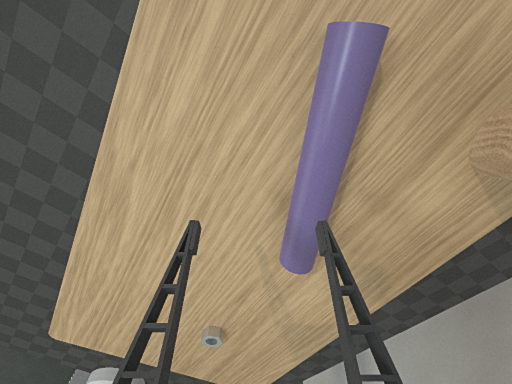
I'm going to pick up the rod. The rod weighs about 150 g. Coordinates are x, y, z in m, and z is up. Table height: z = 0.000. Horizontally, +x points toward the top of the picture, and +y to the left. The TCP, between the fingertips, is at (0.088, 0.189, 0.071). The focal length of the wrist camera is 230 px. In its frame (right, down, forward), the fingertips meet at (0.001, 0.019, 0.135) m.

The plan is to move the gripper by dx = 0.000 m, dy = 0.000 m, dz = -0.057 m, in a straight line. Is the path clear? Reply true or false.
false
